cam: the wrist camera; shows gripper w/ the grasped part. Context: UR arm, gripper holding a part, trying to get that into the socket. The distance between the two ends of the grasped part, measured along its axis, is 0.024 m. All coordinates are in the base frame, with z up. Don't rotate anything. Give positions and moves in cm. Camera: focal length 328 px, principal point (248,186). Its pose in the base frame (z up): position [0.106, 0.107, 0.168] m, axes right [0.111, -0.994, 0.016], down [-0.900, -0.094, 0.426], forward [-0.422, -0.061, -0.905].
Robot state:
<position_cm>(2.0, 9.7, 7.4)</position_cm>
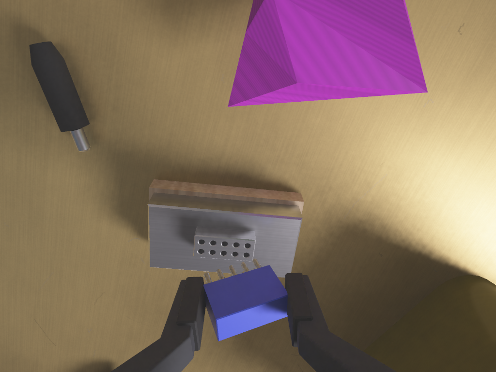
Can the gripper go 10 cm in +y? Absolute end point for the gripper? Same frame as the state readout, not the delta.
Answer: (2.0, 19.7, 7.4)
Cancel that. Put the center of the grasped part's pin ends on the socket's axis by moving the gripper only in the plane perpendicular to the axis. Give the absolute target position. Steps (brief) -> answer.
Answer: Now at (2.0, 9.7, 7.4)
Move by (0.0, 0.4, 0.0)
x: 2.0 + 0.0 = 2.0
y: 9.7 + 0.4 = 10.1
z: 7.4 + 0.0 = 7.4
Answer: (2.0, 10.1, 7.4)
